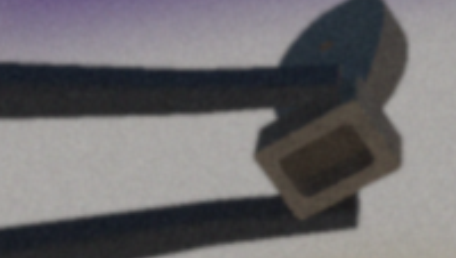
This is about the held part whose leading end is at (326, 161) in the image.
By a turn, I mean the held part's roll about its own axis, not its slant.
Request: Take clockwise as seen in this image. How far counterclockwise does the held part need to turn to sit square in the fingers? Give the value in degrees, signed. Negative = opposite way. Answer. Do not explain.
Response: -25
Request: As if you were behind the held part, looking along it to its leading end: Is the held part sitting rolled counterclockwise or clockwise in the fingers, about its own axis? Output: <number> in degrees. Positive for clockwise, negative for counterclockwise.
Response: 25
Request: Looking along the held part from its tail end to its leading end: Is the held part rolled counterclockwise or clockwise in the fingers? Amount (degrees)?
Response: clockwise, 25 degrees
